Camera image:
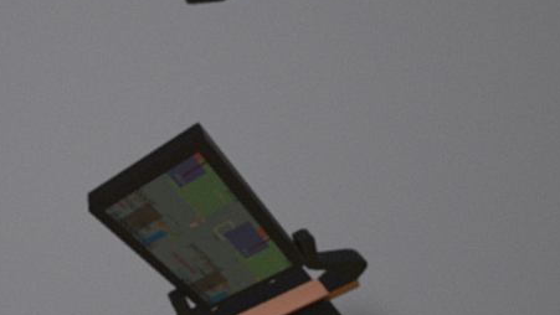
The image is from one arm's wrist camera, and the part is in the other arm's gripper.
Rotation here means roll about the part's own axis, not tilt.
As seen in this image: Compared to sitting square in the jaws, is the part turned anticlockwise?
no
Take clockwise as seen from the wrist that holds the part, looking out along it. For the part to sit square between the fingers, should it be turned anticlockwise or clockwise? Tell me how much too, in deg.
11° clockwise
